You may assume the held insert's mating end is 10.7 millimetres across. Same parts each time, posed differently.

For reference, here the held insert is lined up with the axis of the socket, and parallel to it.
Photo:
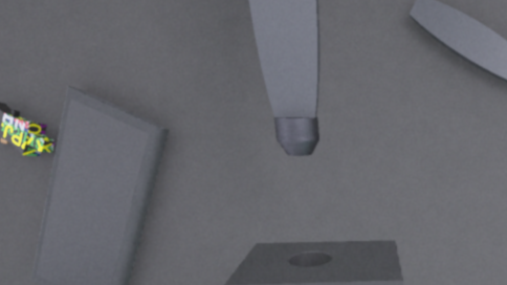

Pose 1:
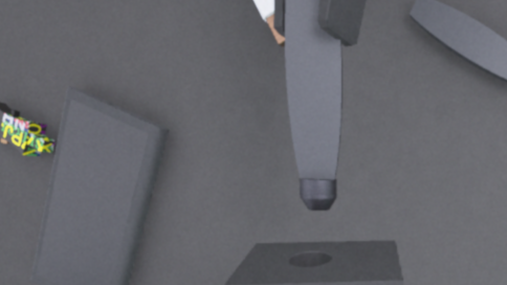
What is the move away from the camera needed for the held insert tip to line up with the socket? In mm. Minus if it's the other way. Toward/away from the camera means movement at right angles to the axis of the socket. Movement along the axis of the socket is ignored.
-9.4

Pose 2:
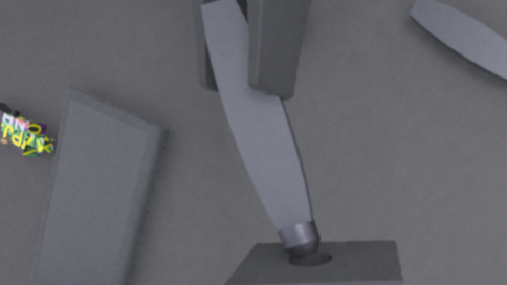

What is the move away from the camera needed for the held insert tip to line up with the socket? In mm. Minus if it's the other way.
1.2

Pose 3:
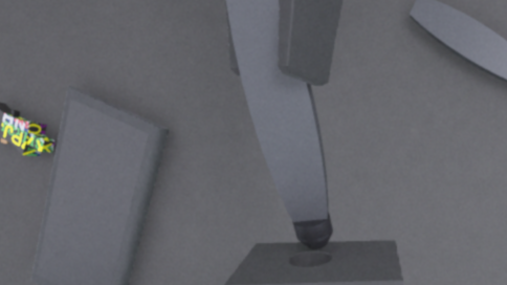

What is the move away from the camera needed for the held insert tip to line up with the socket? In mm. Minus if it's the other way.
-5.8

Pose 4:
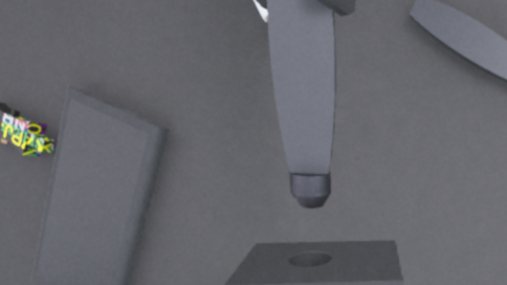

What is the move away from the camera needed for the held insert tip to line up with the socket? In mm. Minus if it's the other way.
-0.3

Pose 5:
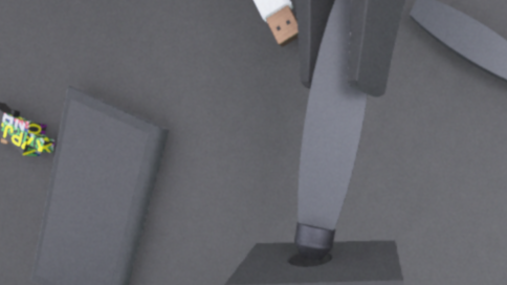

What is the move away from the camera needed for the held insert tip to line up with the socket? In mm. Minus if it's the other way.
1.5

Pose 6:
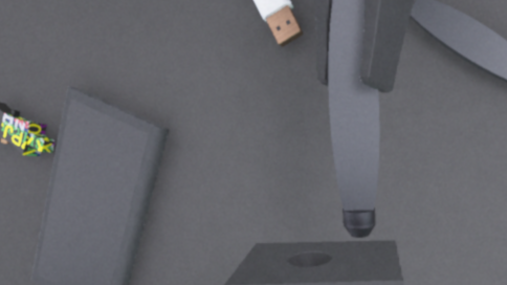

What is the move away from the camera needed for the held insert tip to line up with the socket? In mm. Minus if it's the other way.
-19.6

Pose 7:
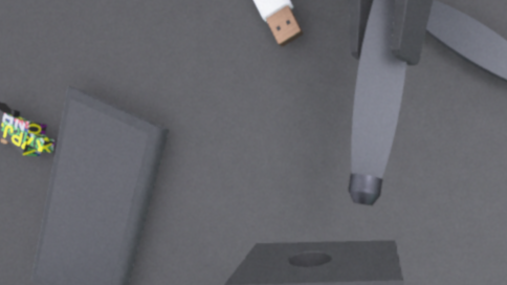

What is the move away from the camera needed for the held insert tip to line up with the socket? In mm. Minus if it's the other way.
-20.2
